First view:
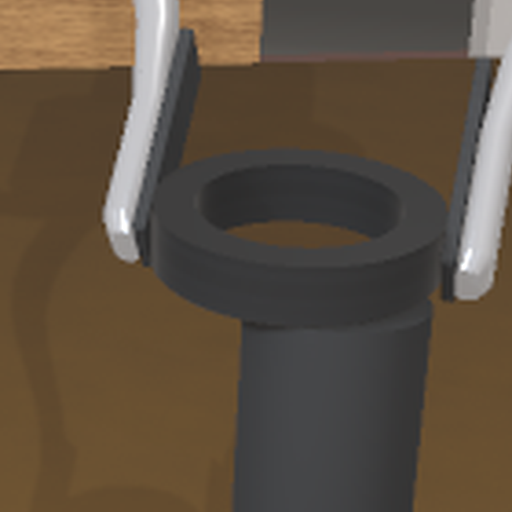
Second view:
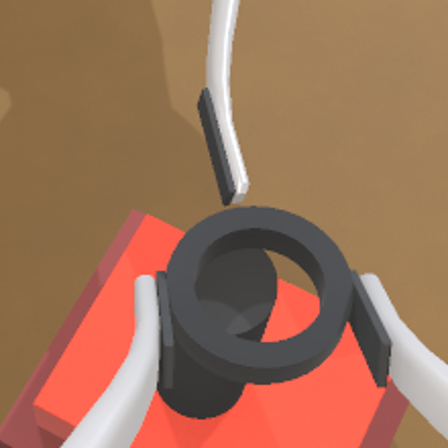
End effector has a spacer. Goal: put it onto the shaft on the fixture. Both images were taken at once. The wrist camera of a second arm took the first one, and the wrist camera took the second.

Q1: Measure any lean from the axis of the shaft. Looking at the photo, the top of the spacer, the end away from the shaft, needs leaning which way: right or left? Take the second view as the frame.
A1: right
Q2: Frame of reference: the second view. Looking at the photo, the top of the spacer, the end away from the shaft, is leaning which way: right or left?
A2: left
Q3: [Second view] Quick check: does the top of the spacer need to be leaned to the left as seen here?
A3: No.
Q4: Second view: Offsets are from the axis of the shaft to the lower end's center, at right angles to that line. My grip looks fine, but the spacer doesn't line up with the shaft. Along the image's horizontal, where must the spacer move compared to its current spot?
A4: To the left of it.
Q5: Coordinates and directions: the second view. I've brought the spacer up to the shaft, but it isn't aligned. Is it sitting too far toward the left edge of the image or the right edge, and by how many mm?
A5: The right edge, 7.0 mm
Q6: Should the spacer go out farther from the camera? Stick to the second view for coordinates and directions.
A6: Yes
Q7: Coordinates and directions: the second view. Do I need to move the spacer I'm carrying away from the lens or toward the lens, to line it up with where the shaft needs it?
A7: I need to move it away from the lens.
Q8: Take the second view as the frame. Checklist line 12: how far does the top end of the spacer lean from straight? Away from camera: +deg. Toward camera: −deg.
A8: 6°
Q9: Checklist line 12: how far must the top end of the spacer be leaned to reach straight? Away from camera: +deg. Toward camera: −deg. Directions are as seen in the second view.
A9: -6°
